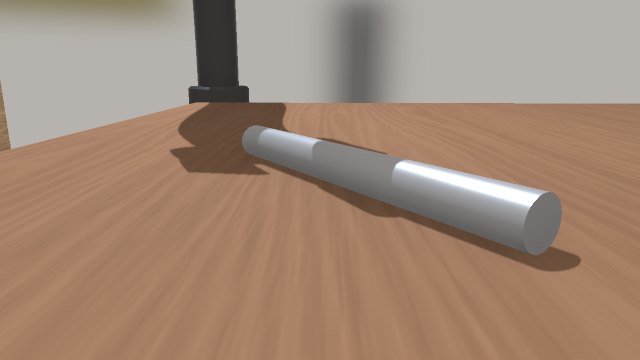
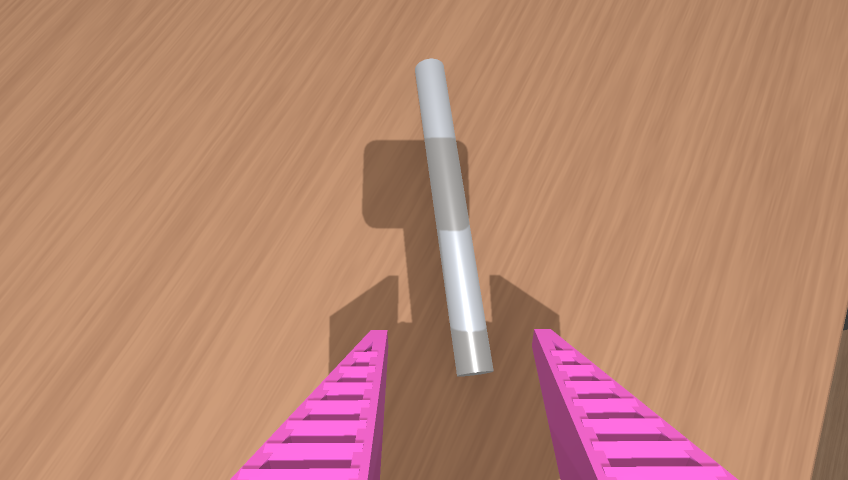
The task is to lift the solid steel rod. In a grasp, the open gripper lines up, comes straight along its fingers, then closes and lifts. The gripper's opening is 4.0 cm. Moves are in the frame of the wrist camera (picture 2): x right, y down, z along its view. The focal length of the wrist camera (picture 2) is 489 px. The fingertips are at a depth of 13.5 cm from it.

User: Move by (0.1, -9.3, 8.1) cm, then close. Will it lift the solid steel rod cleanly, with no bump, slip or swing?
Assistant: No.

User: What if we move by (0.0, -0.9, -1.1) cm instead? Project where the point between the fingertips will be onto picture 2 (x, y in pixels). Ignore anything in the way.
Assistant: (463, 311)

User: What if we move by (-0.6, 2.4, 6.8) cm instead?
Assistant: (434, 363)

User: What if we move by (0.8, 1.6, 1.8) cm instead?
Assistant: (483, 376)

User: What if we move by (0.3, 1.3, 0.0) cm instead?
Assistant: (471, 385)

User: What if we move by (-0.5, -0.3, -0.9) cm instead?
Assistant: (442, 334)

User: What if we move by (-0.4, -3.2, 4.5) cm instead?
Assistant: (440, 225)

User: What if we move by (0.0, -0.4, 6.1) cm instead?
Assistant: (449, 297)
